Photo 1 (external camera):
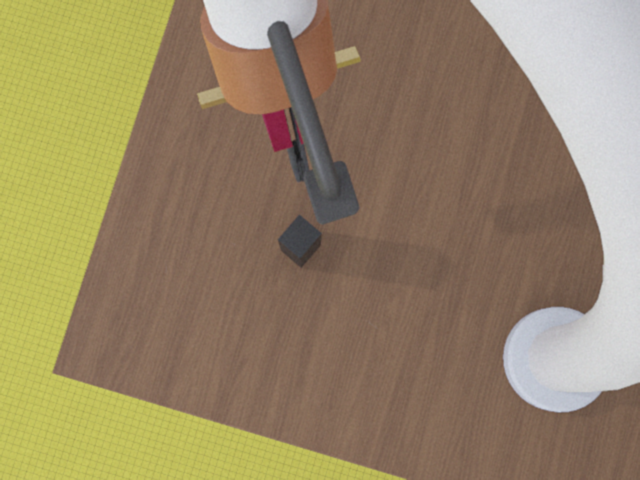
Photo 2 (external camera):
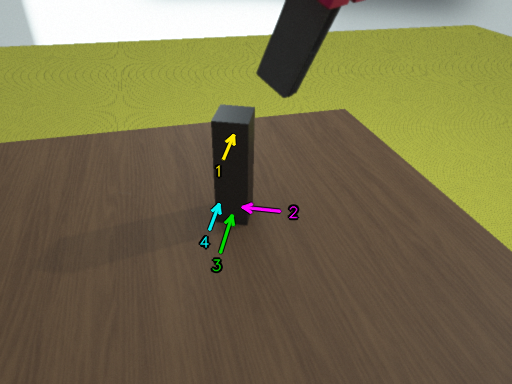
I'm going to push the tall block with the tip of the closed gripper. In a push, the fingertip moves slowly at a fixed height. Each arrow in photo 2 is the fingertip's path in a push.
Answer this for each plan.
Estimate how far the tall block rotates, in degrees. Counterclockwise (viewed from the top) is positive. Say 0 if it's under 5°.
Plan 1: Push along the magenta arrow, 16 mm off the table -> -31
